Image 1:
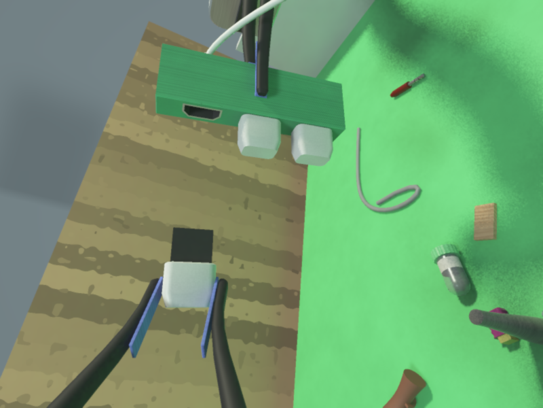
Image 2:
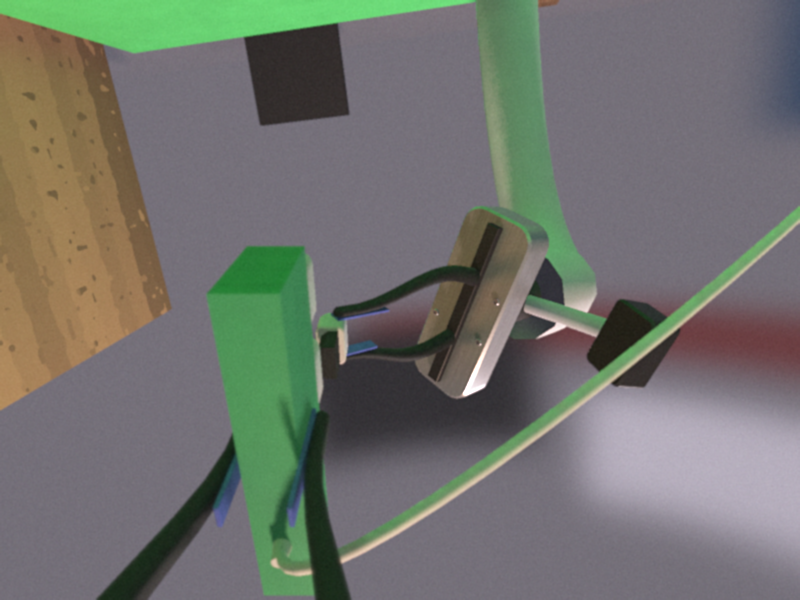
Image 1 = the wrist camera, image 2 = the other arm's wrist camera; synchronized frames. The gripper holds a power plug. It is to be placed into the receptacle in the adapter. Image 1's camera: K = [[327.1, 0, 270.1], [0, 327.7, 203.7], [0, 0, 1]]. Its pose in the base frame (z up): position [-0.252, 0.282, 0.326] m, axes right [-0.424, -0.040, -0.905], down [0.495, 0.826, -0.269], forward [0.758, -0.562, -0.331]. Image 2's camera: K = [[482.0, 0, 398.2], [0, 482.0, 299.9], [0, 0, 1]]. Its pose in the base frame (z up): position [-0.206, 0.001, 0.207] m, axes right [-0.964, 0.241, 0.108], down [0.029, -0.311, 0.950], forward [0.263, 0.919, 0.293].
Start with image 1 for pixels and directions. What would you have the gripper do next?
It's lined up and straight, so push it straight in.
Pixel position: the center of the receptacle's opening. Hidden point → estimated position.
(201, 112)
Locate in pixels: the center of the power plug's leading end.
(192, 230)
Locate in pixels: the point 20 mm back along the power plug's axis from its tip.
(190, 271)
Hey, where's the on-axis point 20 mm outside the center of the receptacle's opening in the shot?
(199, 144)
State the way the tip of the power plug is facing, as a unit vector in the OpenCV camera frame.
[-0.01, -0.95, 0.32]
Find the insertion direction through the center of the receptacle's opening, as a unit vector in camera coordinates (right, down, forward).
[0.00, -0.95, 0.32]
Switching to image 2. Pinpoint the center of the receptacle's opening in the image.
(302, 464)
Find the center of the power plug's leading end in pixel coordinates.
(326, 363)
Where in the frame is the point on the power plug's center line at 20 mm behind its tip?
(331, 342)
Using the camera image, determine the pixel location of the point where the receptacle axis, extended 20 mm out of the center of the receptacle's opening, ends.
(311, 427)
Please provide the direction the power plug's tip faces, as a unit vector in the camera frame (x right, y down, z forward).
[0.00, 0.44, -0.90]
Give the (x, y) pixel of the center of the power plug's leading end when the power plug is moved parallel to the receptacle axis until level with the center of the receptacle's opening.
(302, 463)
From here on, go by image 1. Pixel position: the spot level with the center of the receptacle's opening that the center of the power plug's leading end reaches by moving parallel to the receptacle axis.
(201, 112)
